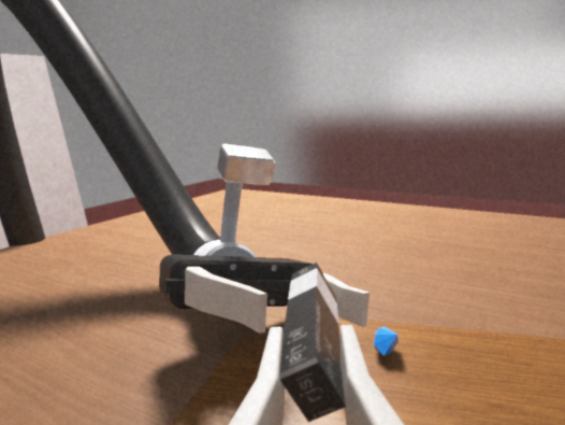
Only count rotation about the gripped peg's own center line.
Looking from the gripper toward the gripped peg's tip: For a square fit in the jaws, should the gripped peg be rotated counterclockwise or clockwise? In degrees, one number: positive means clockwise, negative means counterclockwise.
26.7
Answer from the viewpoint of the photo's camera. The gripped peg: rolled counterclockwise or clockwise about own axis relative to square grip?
counterclockwise
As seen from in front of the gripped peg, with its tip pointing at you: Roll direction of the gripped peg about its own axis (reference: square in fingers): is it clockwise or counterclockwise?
clockwise
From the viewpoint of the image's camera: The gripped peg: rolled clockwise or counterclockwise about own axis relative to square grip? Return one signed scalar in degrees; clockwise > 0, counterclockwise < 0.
-26.7
